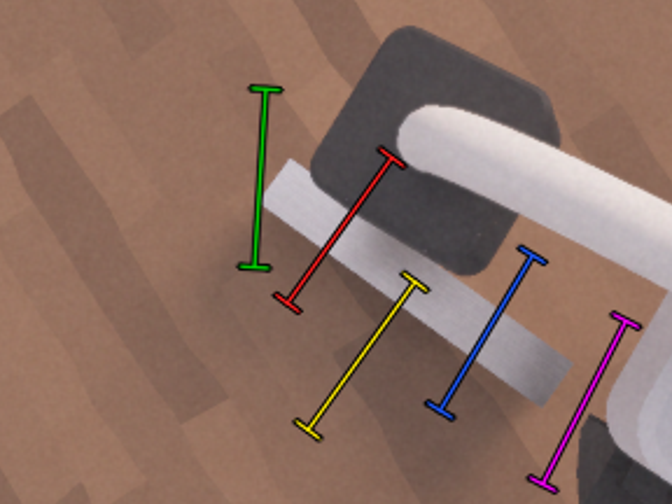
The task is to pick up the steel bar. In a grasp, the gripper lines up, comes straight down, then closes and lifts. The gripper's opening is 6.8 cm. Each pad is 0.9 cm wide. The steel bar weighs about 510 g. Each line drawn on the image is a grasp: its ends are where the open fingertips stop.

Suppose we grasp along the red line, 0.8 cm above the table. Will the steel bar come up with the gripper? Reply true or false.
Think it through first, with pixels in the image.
Open fingertips: (287, 303) and (391, 157)
Way in: clear.
The fingers overlap it by 1.9 cm from their tips.
Width at the pads: 1.9 cm
Once gripped, the pads press on it head-on.
Weight: about 510 g
Center of mass: (413, 282), 3.4 cm horizontally from the middle of where it's gripped
The pads can hold that.
Answer: true
